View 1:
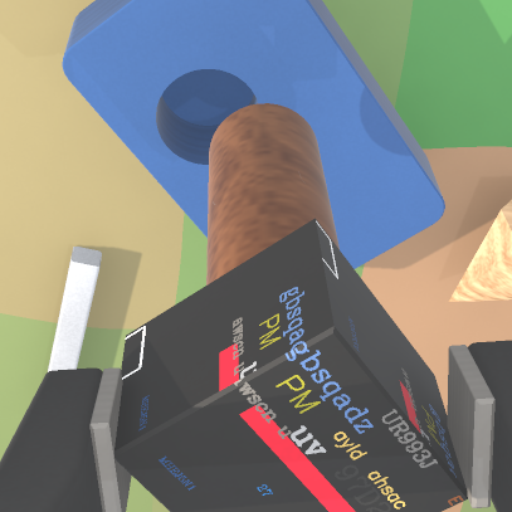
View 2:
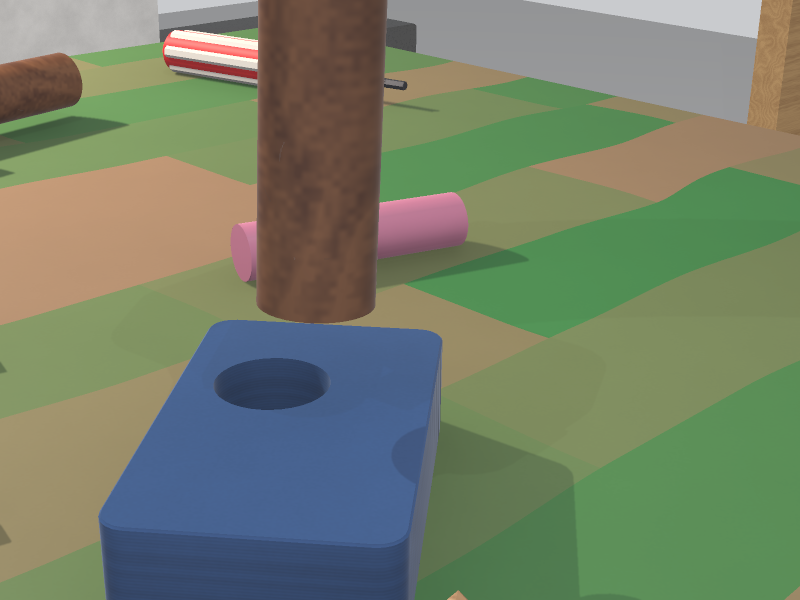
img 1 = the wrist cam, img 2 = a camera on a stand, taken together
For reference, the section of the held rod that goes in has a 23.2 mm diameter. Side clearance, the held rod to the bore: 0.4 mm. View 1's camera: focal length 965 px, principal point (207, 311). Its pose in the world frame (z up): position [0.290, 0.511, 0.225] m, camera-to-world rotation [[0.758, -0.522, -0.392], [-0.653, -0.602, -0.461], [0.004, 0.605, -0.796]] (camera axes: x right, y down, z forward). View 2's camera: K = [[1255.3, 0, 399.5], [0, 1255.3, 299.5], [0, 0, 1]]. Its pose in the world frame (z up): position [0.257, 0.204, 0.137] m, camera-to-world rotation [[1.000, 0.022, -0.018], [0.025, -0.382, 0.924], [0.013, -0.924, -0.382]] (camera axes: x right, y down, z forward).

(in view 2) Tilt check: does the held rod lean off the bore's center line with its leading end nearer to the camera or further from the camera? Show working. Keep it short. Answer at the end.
Leading end at (316, 302)
50 mm back along its center line: (322, 43)
If it were straight, that would be at (312, 45)
The difference has a component of 2.8 px further from the camera
At about 1.09 px/mm, that's 2.8 / 1.09 = 2.6 mm
Its tail end leans asin(2.6 / 50) = 3° that way, so its leading end points nearer to the camera
=> nearer
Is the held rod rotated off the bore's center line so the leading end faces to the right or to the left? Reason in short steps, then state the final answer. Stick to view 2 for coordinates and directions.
Leading end at (316, 302)
50 mm back along its center line: (322, 43)
If it were straight, that would be at (312, 45)
The difference has a component of 9.8 px to the right
At about 5.55 px/mm, that's 9.8 / 5.55 = 1.8 mm
Its tail end leans asin(1.8 / 50) = 2° that way, so its leading end points to the left
=> left
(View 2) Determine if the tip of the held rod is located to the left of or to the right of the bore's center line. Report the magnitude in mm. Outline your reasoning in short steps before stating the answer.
Leading end at (316, 302), bore at (272, 382)
Gap along the axis ≈ 20.8 mm
Pushed straight in, it lands at (317, 398)
Its miss has a component of 44.8 px to the right
Scale that way ≈ 4.93 px/mm
Offset = 44.8 / 4.93 = 9.1 mm
=> 9.1 mm right
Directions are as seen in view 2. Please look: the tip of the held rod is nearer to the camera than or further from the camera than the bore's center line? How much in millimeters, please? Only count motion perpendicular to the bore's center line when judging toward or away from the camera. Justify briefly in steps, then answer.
View 2: leading end at (316, 302), bore at (272, 382)
View 1: leading end at (263, 155), bore at (208, 118)
Let g be the gap along the axis, d the offset away from view 2's camera, and s the offset to the right in view 2
s ≈ 9.1 mm
In view 2 it looks 15.3 mm out along the axis: 0.9 g + 0.44 d - 0.01 s = 15.3
In view 1 it looks 7.8 mm out along the axis: 0.44 g - 0.62 d - 0.65 s = 7.8
Solving: g = 20.7 mm, d = -7.4 mm
=> 7.4 mm nearer
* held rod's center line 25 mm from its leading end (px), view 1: (268, 210)
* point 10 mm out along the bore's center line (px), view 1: (208, 138)
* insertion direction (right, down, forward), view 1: [0.00, -0.61, 0.80]
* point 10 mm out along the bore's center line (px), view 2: (270, 338)
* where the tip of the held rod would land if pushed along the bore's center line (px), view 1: (259, 112)
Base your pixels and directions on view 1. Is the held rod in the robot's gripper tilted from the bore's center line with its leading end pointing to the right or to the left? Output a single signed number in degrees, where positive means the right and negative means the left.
1
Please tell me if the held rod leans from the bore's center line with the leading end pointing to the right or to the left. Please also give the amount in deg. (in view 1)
1° right
